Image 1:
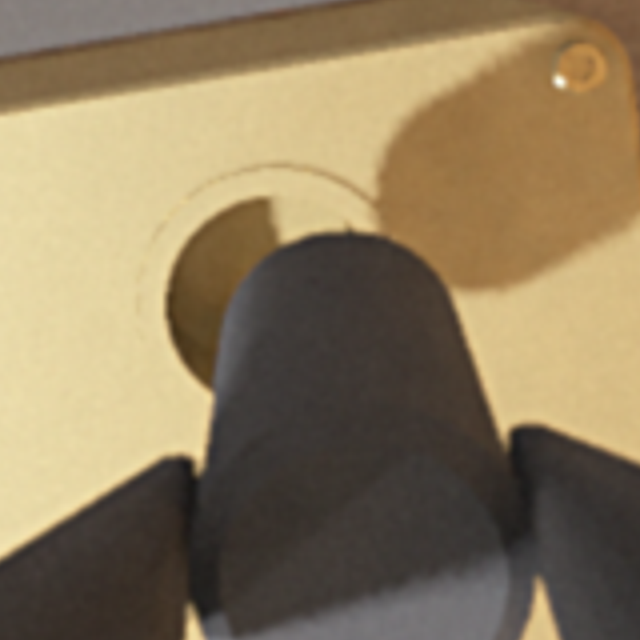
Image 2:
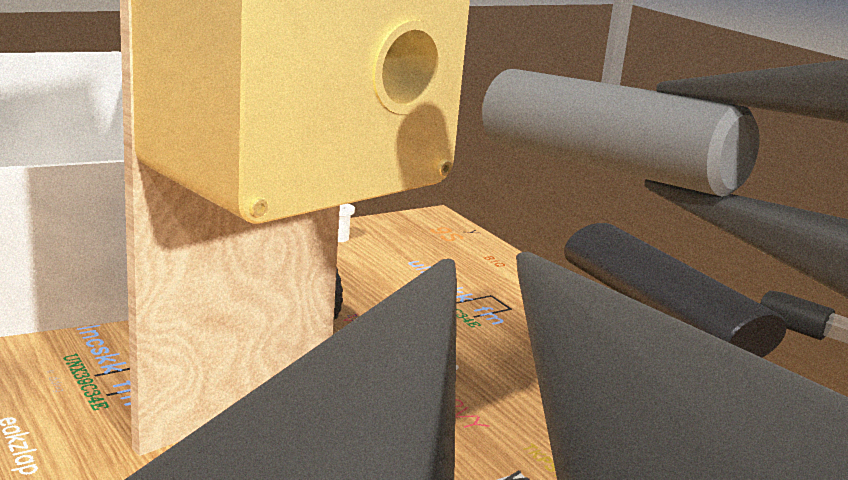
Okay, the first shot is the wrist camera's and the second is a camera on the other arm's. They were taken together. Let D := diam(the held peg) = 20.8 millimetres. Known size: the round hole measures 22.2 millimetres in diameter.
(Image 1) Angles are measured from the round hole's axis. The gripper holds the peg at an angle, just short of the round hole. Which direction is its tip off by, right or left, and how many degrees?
Right, 5 degrees

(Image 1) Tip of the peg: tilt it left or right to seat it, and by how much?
Left by 5°

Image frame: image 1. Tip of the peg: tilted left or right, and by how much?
Right by 5°

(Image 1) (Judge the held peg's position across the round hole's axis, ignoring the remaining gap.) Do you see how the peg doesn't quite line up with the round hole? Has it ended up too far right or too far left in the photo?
It's ended up too far right.

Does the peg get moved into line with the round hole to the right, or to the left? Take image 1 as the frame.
left

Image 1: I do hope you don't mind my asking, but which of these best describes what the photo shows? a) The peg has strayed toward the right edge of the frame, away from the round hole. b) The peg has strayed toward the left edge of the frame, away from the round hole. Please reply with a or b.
a

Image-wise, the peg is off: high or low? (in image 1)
High

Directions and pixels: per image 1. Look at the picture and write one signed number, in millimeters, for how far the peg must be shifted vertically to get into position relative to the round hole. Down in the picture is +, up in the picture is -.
+2.6 mm

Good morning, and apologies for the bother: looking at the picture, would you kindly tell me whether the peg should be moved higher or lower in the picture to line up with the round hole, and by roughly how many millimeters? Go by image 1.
Lower, by 2.6 mm
